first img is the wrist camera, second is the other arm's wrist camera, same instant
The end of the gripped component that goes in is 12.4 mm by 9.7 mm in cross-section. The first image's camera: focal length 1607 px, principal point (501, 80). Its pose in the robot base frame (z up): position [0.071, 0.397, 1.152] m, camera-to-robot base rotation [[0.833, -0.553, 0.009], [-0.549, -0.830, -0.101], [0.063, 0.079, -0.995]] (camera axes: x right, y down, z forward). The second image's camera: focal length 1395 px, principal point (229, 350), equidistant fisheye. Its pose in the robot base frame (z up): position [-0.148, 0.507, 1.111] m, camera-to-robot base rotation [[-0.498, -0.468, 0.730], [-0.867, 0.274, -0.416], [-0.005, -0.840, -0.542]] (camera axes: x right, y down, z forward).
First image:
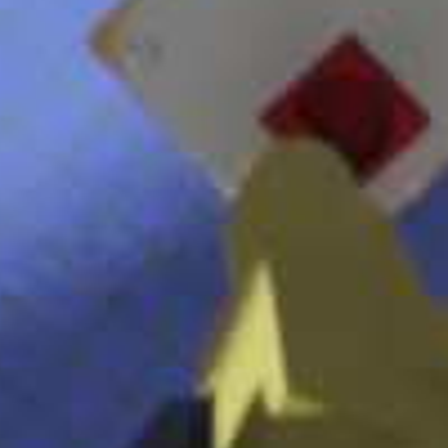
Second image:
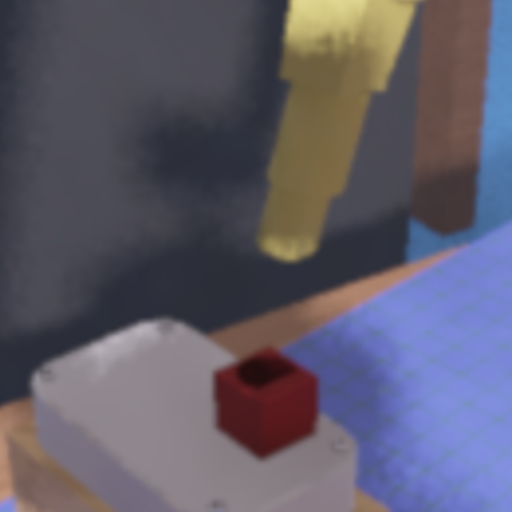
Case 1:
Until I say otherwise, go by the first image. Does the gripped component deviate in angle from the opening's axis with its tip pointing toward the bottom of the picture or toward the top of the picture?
Up
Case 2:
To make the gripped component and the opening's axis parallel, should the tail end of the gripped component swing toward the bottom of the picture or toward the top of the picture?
Up
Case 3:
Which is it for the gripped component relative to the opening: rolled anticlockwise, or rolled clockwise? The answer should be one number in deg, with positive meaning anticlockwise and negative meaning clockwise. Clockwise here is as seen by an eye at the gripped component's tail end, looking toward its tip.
+21
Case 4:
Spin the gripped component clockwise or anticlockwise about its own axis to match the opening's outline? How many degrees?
Clockwise, 21°
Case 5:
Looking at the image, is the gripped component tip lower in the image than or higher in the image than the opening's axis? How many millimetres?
Lower, 3.9 mm
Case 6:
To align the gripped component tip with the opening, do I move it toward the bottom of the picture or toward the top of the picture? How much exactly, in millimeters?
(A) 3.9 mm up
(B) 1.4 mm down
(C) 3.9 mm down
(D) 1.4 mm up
A
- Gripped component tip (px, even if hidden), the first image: (294, 191)
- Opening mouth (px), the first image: (344, 122)
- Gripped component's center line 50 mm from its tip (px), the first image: (380, 434)
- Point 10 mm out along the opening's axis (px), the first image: (341, 131)
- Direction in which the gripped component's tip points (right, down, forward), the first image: [-0.25, -0.31, 0.92]
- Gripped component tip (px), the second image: (287, 250)
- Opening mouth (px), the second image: (266, 372)
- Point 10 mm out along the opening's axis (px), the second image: (266, 330)
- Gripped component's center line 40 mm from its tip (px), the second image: (342, 48)
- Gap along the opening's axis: 30.8 mm
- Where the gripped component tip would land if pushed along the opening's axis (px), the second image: (285, 384)
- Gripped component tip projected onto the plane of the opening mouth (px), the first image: (310, 154)
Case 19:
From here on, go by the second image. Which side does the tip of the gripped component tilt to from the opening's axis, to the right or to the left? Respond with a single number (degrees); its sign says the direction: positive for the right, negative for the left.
-14
